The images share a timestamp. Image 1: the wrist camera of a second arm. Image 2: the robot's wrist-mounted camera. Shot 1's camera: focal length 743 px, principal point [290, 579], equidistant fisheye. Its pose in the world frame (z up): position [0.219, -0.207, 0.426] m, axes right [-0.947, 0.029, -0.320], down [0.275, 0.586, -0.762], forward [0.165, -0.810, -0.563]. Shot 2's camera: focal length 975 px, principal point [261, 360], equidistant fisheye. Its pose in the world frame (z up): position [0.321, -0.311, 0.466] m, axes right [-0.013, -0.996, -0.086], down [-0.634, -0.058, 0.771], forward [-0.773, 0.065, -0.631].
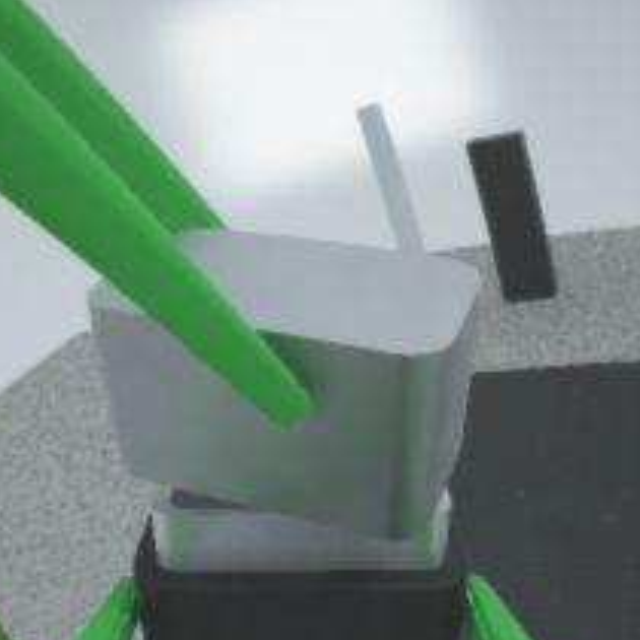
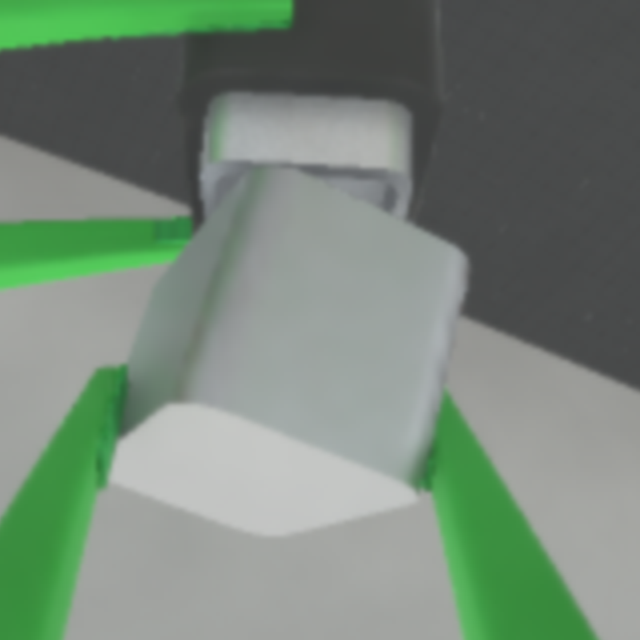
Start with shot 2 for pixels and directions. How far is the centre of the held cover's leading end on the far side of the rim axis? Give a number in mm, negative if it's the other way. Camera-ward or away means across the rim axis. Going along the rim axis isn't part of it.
-1
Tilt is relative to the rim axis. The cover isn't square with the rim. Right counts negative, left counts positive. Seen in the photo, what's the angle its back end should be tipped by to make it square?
-12°
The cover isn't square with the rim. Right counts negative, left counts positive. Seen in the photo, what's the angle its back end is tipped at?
12°
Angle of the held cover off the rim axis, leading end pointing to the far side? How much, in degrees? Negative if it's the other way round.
1
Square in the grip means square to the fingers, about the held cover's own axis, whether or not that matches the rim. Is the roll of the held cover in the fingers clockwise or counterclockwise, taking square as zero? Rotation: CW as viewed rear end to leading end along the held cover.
Clockwise
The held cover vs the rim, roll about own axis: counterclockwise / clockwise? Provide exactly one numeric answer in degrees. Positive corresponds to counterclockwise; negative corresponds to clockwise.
-22
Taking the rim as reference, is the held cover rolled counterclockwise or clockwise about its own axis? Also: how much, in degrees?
22° clockwise
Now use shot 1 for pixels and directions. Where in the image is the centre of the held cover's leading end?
[291, 448]
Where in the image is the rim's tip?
[300, 473]
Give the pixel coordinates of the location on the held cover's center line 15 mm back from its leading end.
[288, 362]
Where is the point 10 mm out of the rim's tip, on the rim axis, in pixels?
[300, 413]
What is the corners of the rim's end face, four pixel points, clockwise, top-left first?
[171, 443], [429, 441], [455, 514], [146, 515]
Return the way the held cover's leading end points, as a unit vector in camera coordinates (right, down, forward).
[0.03, 0.68, 0.73]
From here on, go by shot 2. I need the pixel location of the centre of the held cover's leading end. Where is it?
[294, 279]
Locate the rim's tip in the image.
[301, 253]
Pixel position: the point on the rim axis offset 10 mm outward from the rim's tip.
[297, 322]
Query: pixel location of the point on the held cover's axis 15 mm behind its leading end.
[263, 384]
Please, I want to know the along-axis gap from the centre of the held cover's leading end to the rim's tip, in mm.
5
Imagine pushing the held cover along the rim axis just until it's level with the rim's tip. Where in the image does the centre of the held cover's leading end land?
[296, 248]
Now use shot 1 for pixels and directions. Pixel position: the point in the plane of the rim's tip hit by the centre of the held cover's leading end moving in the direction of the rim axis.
[291, 476]
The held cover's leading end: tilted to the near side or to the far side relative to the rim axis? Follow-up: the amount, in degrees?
12° to the far side
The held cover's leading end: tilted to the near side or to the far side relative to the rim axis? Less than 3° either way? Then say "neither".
Far side
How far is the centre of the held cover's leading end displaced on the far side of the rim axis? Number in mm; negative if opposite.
-1
